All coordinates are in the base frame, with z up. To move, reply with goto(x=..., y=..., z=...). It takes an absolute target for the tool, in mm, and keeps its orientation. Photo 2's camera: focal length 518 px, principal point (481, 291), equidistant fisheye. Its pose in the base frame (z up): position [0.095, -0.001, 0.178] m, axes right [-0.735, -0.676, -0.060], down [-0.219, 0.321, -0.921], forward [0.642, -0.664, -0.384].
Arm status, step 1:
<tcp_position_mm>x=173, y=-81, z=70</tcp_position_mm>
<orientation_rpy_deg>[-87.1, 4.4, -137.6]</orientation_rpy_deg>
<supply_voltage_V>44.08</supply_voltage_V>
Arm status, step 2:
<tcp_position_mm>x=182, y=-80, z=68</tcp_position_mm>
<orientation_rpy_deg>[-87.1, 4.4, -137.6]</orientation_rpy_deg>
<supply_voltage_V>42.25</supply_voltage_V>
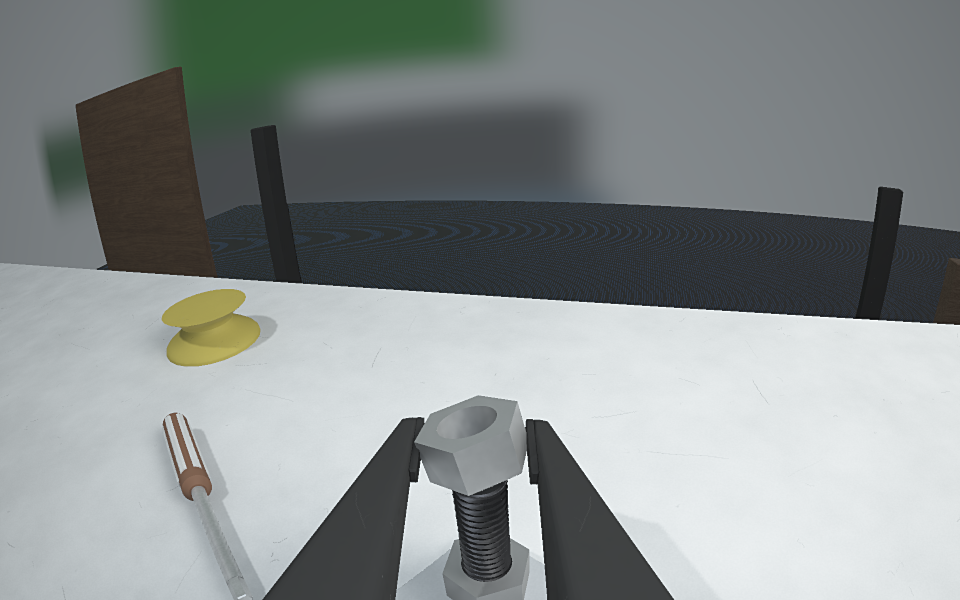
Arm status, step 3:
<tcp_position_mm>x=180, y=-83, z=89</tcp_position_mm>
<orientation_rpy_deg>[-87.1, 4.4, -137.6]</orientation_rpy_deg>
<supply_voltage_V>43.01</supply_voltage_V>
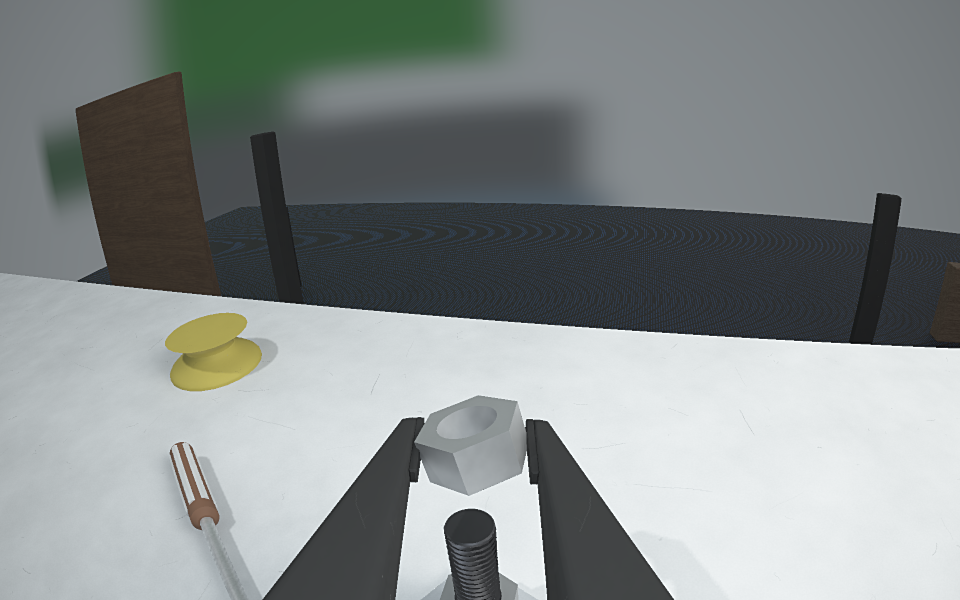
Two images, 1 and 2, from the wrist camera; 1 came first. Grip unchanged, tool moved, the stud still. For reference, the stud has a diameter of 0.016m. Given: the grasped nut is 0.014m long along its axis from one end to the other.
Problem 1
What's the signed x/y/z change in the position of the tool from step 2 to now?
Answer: x=-2, y=-3, z=21

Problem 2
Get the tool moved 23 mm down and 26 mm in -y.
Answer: goto(x=180, y=-109, z=66)
